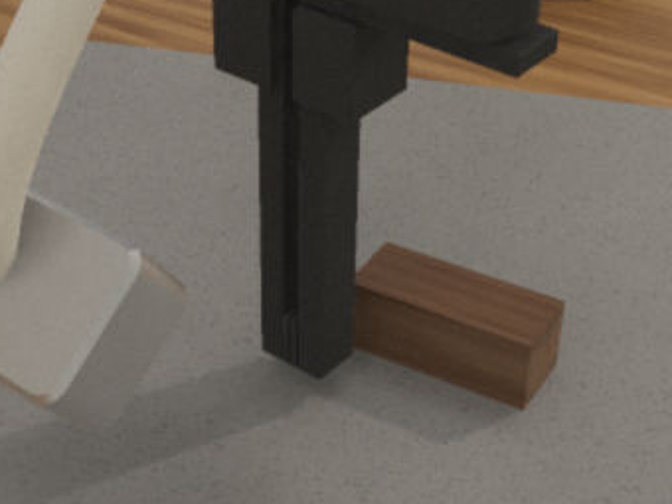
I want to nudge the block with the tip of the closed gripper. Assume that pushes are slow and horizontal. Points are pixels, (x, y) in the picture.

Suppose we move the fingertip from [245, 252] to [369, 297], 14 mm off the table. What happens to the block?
It slides along with almost no turn.
